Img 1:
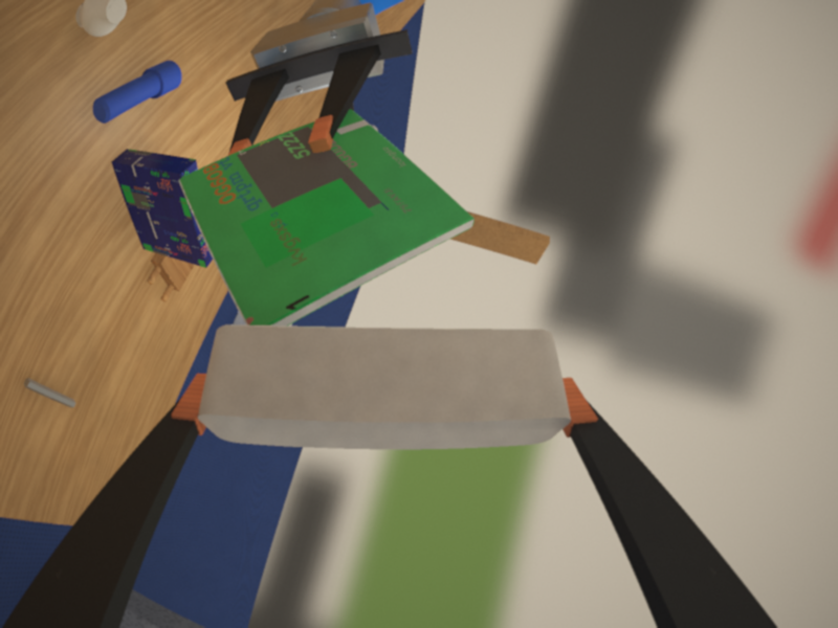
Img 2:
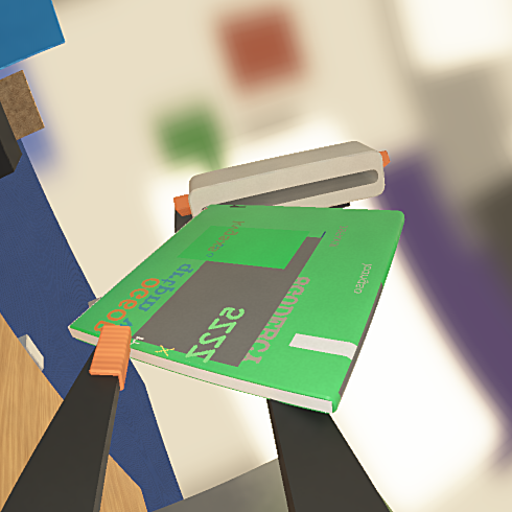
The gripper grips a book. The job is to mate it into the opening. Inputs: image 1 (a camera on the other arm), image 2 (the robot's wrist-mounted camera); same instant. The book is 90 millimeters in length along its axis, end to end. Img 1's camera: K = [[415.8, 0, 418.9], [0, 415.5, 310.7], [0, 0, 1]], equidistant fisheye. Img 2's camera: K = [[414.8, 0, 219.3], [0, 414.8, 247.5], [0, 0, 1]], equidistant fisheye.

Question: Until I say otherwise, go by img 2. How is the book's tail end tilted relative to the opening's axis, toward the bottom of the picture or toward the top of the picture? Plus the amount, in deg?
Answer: Down, 10°
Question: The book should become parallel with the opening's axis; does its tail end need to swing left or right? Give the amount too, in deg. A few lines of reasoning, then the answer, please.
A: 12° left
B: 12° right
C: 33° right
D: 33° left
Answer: Leading end at [297, 212]
50 mm back along its center line: [243, 280]
If it were straight, that would be at [334, 267]
The difference has a component of 84.0 px left
At about 3.07 px/mm, that's 84.0 / 3.07 = 27.4 mm
Its tail end leans asin(27.4 / 50) = 33° that way, so its leading end points right
=> C
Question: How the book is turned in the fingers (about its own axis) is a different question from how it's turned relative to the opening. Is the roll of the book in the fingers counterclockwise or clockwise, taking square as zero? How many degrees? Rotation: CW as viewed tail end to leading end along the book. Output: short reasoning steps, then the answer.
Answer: Across its leading end, its midline runs from [211, 209] to [400, 217]
Square in the fingers, that would run from [208, 183] to [396, 247]
So it's rolled about 18° counterclockwise
=> Counterclockwise, 18°
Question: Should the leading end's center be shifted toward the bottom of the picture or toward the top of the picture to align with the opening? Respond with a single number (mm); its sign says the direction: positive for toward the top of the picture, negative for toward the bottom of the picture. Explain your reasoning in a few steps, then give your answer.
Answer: Leading end at [297, 212], opening at [292, 193]
Gap along the axis ≈ 28.5 mm
Pushed straight in, it lands at [283, 192]
Its miss has a component of 1.0 px toward the top of the picture
Scale that way ≈ 1.99 px/mm
Offset = 1.0 / 1.99 = 0.5 mm
=> -0.5
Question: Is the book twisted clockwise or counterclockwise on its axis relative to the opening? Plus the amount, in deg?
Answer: Clockwise, 1°
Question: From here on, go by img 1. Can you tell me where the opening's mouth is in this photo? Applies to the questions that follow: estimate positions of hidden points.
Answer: [386, 346]
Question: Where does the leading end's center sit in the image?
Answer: [374, 273]
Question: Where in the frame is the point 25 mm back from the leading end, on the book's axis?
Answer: [337, 227]
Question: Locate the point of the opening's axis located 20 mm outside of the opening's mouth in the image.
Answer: [386, 291]
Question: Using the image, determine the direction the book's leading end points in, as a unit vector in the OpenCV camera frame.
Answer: [0.59, 0.71, -0.38]
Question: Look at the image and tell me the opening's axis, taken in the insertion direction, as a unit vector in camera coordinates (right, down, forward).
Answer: [0.03, 0.83, -0.56]
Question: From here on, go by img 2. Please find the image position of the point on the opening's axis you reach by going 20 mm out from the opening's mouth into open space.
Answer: [303, 207]
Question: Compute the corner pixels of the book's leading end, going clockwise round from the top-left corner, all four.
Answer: [210, 204], [400, 211], [401, 223], [212, 214]
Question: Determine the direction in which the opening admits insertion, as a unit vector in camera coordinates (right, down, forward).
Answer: [-0.06, -0.41, 0.91]
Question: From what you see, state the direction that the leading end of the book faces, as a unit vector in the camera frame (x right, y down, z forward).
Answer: [0.50, -0.51, 0.70]
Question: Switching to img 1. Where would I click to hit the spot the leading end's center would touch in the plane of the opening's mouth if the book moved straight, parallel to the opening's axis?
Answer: [371, 349]
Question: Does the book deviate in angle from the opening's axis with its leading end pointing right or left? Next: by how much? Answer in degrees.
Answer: Right, 35°
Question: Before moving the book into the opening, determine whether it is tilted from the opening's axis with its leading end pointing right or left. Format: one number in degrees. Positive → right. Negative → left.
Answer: 35
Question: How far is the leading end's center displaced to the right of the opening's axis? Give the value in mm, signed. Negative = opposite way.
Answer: -4.2
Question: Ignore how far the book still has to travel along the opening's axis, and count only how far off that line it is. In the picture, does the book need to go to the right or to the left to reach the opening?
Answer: It needs to go to the right.
